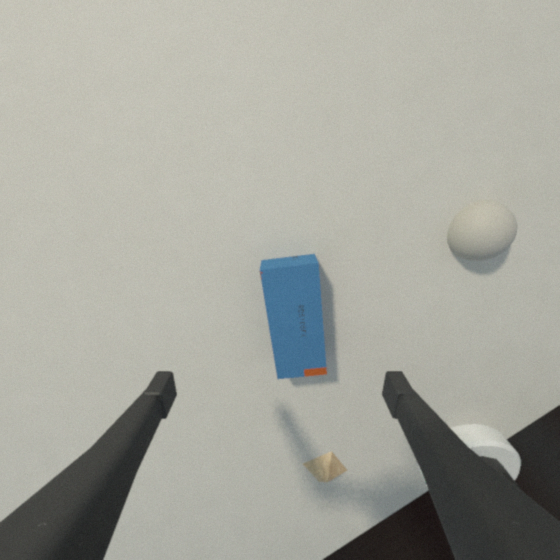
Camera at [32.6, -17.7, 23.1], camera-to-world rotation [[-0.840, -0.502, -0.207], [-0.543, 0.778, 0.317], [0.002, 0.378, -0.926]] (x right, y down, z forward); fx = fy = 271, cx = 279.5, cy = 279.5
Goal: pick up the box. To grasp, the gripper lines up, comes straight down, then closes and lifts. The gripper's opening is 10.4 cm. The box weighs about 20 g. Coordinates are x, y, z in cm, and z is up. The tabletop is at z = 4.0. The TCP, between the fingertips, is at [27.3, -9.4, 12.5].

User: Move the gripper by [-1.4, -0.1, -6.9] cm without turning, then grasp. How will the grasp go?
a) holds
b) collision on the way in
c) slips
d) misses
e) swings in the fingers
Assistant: a

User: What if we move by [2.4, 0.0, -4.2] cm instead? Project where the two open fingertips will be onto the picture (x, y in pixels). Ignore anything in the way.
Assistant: [163, 317] and [329, 317]

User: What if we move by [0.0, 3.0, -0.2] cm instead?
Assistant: [153, 417] and [345, 416]

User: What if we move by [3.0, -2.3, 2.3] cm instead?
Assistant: [106, 354] and [384, 353]

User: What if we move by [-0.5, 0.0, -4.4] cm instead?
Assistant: [206, 337] and [365, 337]
